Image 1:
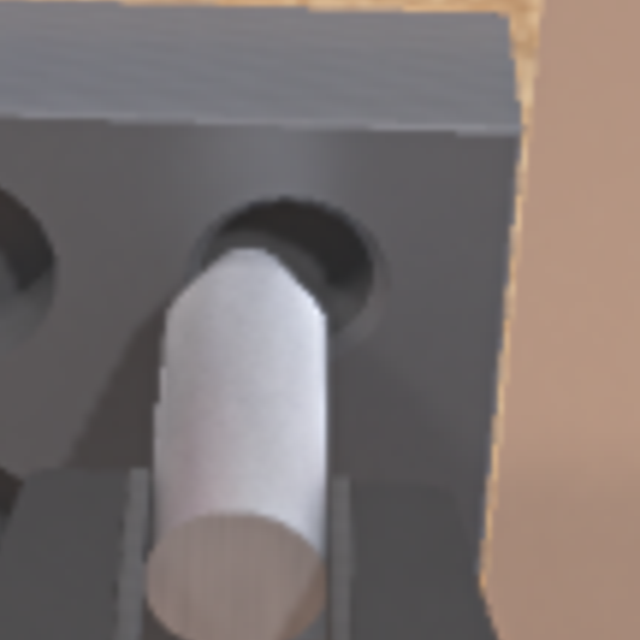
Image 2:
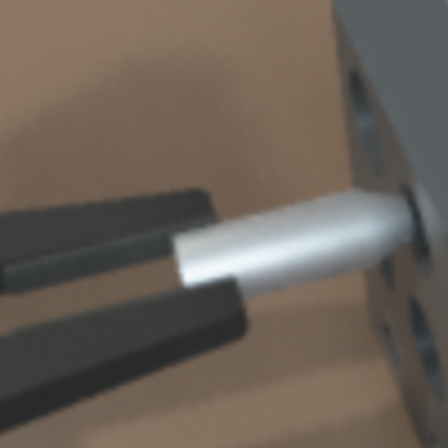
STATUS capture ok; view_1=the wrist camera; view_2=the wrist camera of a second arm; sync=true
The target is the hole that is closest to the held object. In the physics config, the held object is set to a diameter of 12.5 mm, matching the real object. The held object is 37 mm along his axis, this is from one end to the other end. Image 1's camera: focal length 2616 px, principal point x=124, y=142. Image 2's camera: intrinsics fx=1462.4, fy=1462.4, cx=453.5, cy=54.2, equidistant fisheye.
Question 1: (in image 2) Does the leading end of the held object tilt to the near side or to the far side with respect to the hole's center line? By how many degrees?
0 degrees
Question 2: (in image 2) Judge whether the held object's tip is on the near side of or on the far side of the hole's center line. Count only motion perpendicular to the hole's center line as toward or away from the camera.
far side
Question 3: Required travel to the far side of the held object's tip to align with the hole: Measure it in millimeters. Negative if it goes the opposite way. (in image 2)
-2.2
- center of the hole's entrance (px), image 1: x=286, y=283
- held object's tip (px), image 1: x=246, y=281
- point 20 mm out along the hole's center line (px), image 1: x=284, y=435
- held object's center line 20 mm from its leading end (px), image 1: x=241, y=433
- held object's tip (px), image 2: x=408, y=216
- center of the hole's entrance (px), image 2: x=415, y=229
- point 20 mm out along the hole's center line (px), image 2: x=292, y=262
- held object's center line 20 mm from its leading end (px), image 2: x=286, y=248
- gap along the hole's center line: 0.2 mm
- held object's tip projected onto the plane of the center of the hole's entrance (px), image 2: x=409, y=216
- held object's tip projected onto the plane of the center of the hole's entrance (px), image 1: x=246, y=280
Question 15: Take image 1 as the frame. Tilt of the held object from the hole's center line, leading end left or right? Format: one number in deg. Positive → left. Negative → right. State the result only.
0
